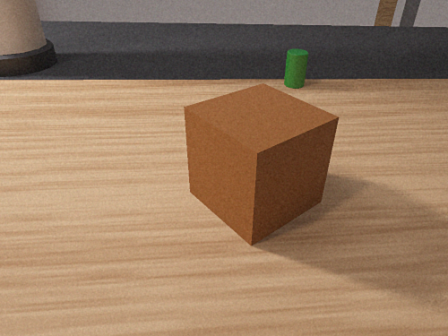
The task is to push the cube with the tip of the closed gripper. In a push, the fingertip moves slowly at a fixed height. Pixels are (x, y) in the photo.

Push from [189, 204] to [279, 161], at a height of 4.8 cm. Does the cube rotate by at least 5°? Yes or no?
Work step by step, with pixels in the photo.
In the photo, it goes mostly right.
The center of mass is at [257, 158]. Projected to the push's height, it's at [259, 133].
The push's line passes below the center of mass.
Pushing right, below the center of mass, turns it counterclockwise.
Answer: Yes
